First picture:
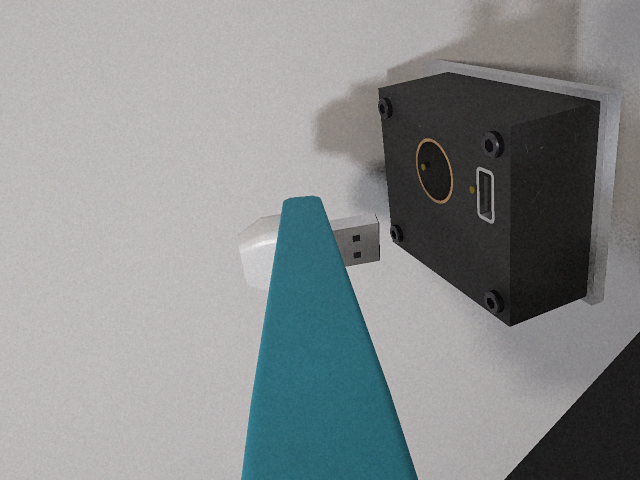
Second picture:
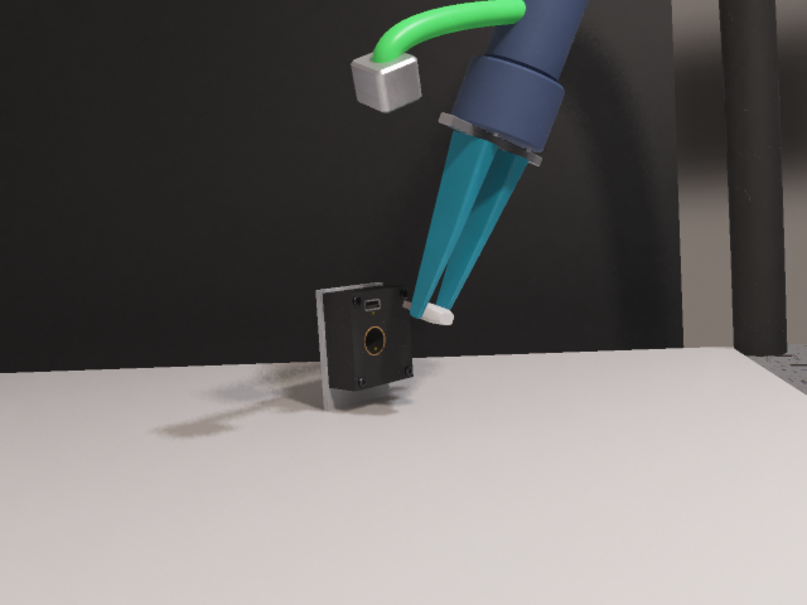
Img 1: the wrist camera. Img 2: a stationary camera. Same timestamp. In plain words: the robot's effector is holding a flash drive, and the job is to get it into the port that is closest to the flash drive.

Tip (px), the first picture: [377, 237]
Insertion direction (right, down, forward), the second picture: [-0.73, -0.01, 0.69]
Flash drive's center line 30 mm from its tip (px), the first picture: [255, 258]
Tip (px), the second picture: [409, 304]
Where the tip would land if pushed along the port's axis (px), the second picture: [374, 303]
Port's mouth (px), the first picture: [485, 195]
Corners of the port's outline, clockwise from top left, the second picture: [365, 302], [378, 300], [379, 307], [365, 309]
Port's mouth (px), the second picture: [372, 304]

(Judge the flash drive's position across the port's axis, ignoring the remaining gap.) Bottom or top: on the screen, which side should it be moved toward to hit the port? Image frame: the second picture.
bottom
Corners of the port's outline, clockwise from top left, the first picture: [478, 169], [491, 175], [491, 220], [479, 214]
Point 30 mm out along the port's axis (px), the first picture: [383, 227]

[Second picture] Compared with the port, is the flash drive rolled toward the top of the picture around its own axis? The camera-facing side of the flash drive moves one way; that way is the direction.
Yes

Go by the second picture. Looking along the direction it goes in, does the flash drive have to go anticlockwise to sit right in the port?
Yes
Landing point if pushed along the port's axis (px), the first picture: [487, 202]
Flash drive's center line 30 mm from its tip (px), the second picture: [443, 317]
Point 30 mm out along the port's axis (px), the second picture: [404, 305]

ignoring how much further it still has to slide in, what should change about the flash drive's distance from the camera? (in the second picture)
make it closer

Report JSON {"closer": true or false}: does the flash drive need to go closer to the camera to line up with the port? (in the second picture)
{"closer": true}

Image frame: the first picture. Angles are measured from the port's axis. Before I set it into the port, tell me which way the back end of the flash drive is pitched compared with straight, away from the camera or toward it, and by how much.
Away from the camera by 12°

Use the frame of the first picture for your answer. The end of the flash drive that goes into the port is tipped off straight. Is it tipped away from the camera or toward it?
toward

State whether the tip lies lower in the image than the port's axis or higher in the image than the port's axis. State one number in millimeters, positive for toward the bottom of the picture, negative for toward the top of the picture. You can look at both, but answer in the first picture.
1.8

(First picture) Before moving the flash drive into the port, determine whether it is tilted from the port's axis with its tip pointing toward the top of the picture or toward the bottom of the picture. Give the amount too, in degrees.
Down, 8 degrees

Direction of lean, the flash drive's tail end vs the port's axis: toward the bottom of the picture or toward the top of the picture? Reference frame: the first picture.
Up
